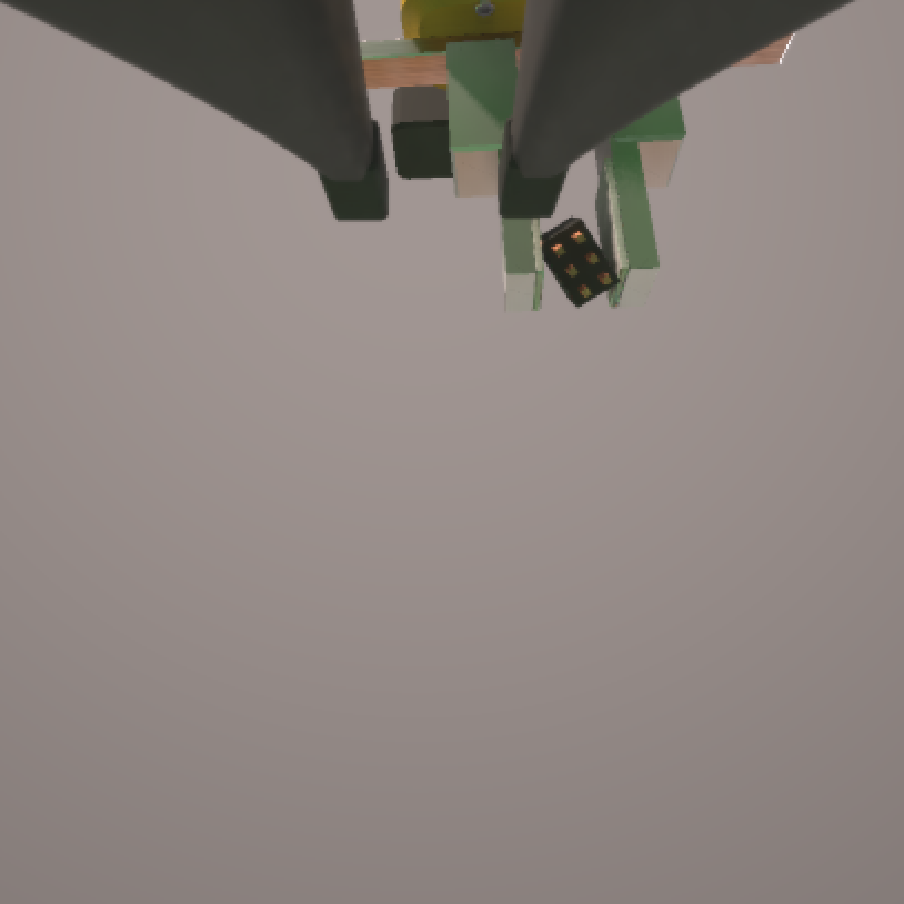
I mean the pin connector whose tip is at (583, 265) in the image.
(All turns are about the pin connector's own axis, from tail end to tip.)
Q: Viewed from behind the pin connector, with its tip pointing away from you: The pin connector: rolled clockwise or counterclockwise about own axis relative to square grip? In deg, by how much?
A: 29 degrees clockwise
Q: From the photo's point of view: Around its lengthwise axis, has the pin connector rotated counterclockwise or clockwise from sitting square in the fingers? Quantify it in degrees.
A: 29 degrees counterclockwise
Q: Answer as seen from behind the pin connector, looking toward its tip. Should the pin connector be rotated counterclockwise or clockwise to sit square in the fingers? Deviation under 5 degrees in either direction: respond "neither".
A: counterclockwise
